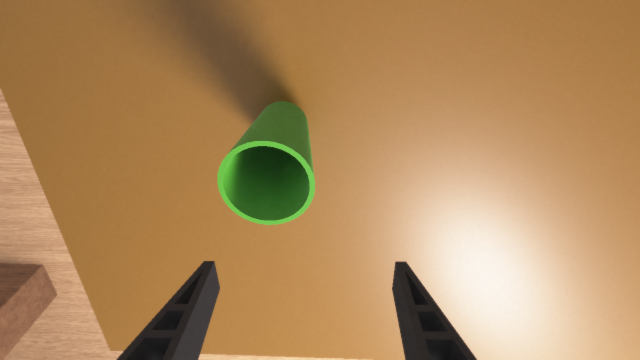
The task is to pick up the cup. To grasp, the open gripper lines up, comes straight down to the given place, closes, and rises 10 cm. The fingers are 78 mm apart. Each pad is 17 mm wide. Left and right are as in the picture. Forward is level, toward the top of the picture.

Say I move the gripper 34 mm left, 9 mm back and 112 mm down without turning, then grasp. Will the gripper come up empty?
No.
